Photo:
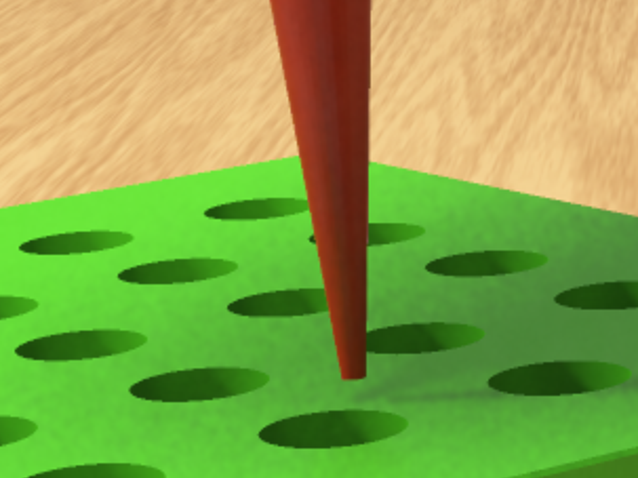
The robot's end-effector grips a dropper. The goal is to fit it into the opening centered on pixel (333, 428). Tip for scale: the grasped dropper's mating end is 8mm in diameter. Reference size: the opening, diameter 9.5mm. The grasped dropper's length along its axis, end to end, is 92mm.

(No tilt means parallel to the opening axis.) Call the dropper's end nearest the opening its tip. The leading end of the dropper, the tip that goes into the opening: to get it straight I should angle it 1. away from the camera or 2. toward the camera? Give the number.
1

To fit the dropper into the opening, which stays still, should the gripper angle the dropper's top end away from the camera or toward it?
Angle the top end 3 degrees toward the camera.

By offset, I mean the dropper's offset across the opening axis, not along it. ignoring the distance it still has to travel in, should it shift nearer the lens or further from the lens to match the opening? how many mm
nearer the lens, 7 mm

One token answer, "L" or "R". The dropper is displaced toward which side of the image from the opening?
R

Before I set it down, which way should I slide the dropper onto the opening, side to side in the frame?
Left
